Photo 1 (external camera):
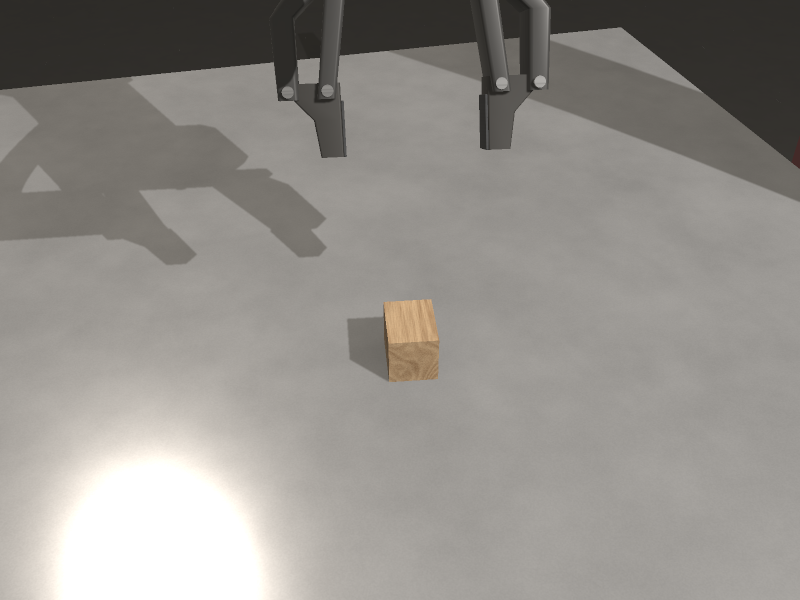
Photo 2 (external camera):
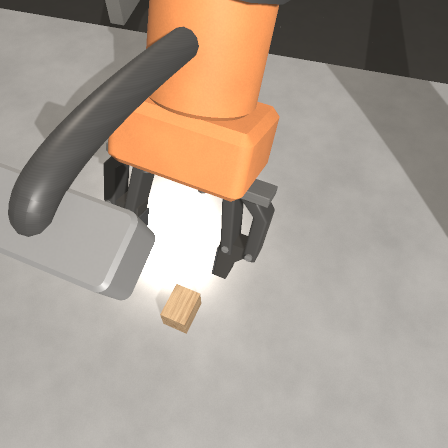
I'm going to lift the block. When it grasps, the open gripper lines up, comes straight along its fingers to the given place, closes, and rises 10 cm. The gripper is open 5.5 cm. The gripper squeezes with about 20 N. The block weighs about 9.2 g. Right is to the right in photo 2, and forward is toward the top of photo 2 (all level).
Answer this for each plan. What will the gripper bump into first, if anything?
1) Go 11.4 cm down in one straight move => The table
